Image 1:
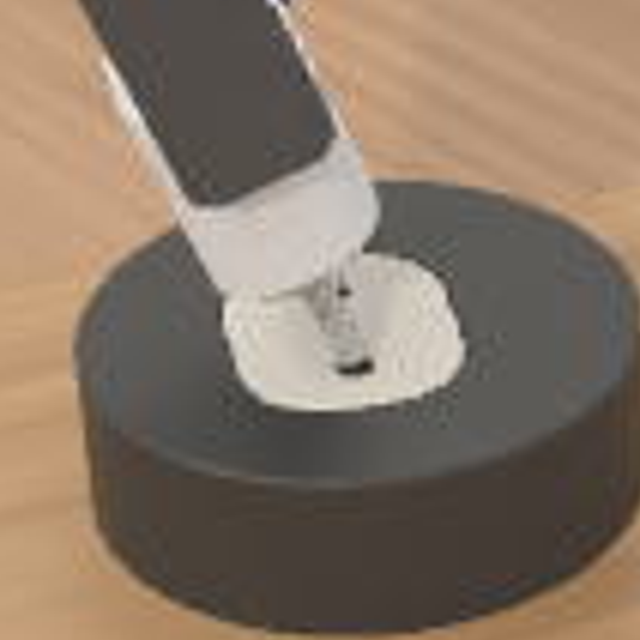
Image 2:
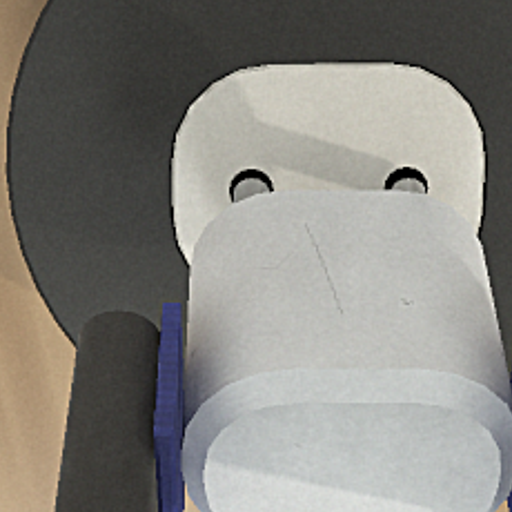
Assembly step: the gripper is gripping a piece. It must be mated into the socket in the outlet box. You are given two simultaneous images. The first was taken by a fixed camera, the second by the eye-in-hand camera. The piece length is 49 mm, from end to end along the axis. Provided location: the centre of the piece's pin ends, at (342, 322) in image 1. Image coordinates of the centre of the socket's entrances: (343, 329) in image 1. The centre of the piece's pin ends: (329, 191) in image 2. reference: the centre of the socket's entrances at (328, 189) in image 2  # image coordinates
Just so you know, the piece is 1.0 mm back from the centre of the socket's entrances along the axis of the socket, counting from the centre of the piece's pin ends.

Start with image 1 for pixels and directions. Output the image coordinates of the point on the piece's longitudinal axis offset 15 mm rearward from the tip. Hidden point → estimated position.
(296, 236)
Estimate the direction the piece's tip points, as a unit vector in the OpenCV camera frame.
[0.37, 0.72, 0.58]
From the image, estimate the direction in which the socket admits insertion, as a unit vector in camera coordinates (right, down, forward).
[0.03, 0.81, 0.59]
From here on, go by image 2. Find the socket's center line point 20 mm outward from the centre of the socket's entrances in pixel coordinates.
(344, 233)
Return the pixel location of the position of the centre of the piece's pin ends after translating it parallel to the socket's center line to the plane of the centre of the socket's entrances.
(328, 189)
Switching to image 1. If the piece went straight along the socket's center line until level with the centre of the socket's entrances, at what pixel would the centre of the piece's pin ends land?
(343, 329)
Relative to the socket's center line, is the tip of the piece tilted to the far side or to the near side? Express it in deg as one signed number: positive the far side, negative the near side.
1
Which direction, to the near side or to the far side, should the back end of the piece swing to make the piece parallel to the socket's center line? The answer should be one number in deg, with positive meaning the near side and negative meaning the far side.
-1
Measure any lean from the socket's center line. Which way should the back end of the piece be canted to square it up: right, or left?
It should be canted right.
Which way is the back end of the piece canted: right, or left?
It's canted left.
